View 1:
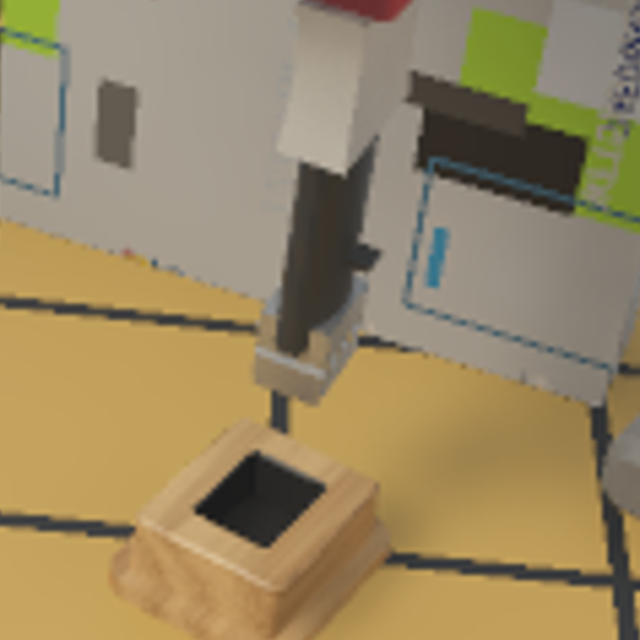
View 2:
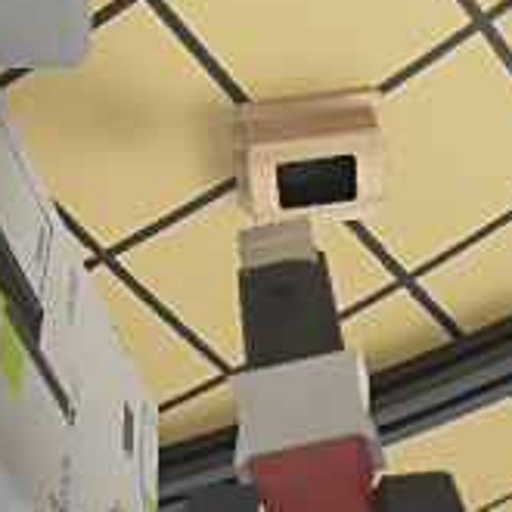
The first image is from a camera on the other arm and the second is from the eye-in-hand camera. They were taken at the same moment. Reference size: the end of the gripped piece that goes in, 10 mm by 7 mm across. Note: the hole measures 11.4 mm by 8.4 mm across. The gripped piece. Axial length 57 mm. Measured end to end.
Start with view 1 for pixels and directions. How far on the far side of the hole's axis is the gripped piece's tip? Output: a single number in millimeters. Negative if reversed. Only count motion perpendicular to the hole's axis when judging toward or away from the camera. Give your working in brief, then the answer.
View 1: leading end at (303, 368), hole at (260, 498)
View 2: leading end at (277, 240), hole at (317, 182)
Let g be the gap along the axis, d the offset away from view 1's camera, and s the offset to the right in view 1
s ≈ 2.3 mm
In view 1 it looks 13.0 mm out along the axis: 0.75 g + 0.66 d = 13.0
In view 2 it looks -6.9 mm across the axis (right is positive): -0.93 d - 0.36 s = -6.9
Solving: g = 11.6 mm, d = 6.5 mm
Answer: +6.5

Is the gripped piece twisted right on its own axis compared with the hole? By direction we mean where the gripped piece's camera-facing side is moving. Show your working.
Across its leading end, its midline runs from (272, 356) to (335, 379)
Matched to the hole, that would run from (274, 353) to (333, 382)
So it's rolled about 8° right
Answer: yes

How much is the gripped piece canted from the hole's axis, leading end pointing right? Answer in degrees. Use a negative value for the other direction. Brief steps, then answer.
Leading end at (303, 368)
30 mm back along its center line: (346, 106)
If it were straight, that would be at (344, 103)
The difference has a component of 2.4 px right
At about 11.35 px/mm, that's 2.4 / 11.35 = 0.2 mm
Its rear end leans asin(0.2 / 30) = 0° that way
Answer: 0
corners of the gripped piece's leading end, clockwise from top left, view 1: (292, 330), (354, 353), (316, 407), (252, 382)
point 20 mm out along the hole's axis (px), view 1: (284, 336)
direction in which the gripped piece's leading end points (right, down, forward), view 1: [-0.14, 0.77, 0.62]
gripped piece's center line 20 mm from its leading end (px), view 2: (291, 334)
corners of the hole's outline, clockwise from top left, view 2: (276, 165), (353, 154), (356, 199), (281, 209)
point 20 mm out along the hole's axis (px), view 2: (333, 267)
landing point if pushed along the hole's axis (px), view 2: (271, 193)
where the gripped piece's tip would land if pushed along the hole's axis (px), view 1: (289, 458)
